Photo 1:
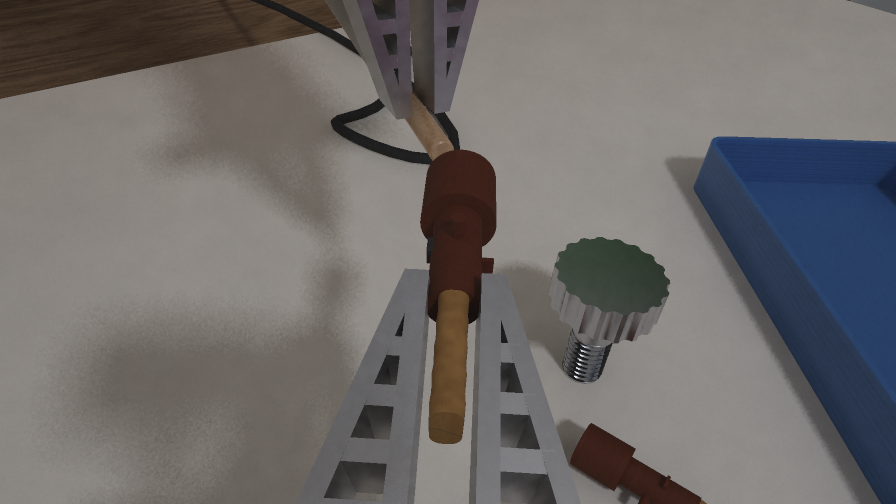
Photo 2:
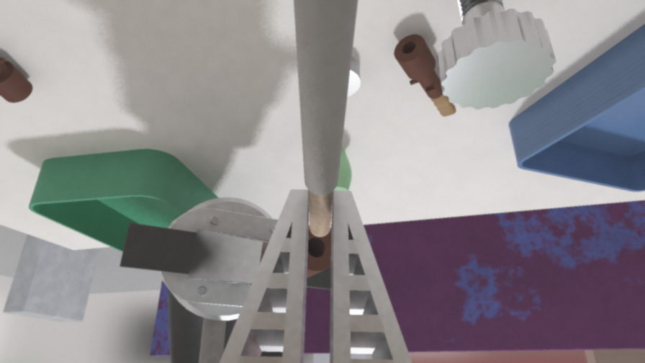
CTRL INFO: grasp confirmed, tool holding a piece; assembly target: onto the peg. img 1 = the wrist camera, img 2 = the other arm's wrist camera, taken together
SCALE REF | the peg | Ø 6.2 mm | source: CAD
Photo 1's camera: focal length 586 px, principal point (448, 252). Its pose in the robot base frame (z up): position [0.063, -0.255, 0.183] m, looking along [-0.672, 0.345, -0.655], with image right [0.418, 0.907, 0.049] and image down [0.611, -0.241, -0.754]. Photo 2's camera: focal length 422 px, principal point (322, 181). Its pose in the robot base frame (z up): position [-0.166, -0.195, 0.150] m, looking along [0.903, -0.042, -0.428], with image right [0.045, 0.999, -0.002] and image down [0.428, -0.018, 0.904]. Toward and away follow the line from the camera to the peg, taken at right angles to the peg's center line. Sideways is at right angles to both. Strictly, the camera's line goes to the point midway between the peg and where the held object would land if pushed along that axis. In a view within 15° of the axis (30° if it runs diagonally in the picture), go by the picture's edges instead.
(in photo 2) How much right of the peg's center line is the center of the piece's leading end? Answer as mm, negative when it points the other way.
-1.2
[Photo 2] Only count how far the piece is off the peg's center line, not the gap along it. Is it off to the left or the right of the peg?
left
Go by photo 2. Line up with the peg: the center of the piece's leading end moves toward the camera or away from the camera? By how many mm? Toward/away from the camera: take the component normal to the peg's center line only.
away, 2.1 mm
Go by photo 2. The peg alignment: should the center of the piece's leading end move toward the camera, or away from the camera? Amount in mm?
away, 2.1 mm
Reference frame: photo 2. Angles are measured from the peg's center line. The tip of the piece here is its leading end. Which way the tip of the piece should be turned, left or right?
It should be turned to the left.
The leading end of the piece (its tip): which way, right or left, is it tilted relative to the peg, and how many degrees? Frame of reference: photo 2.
Right, 24°
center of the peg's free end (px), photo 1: (442, 152)
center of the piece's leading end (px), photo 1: (461, 178)
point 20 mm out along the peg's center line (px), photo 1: (475, 200)
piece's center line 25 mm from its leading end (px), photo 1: (456, 254)
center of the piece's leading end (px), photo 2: (316, 247)
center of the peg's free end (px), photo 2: (320, 227)
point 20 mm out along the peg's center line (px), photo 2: (319, 246)
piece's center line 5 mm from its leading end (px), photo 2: (309, 250)
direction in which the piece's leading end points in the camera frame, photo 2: [0.42, -0.37, -0.83]
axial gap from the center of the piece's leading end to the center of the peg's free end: 14.2 mm
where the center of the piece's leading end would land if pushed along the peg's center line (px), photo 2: (316, 234)
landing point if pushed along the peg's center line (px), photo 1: (438, 146)
